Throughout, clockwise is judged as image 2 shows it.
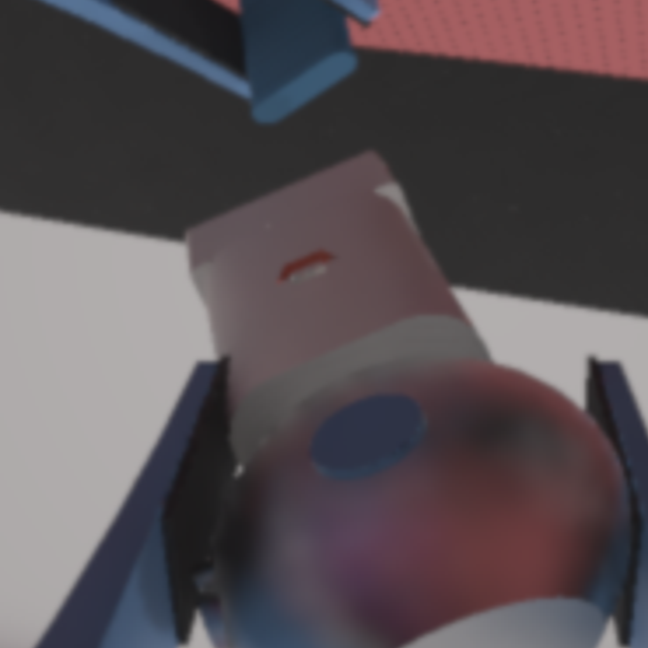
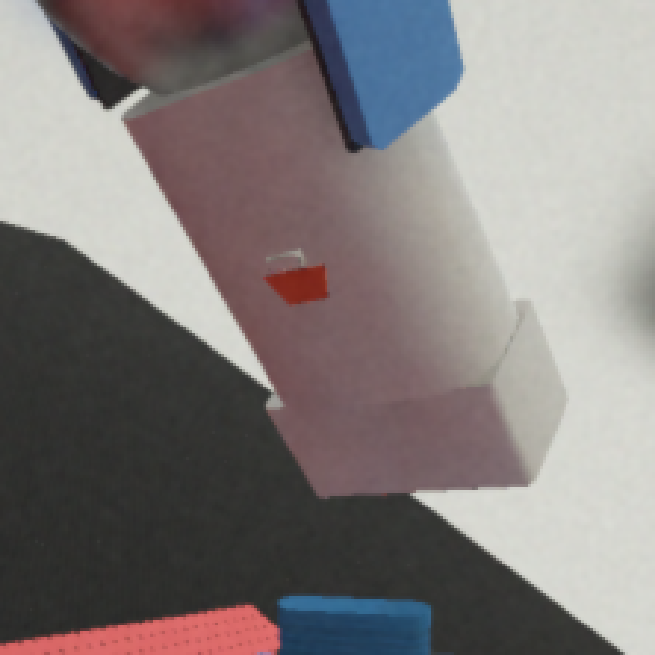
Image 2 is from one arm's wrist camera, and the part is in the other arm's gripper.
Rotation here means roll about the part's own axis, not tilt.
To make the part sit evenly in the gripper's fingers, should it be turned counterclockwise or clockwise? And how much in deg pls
20° clockwise
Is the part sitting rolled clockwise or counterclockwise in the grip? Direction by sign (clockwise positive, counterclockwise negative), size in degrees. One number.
-20
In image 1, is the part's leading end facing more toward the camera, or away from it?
Away
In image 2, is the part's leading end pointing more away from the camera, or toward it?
Away
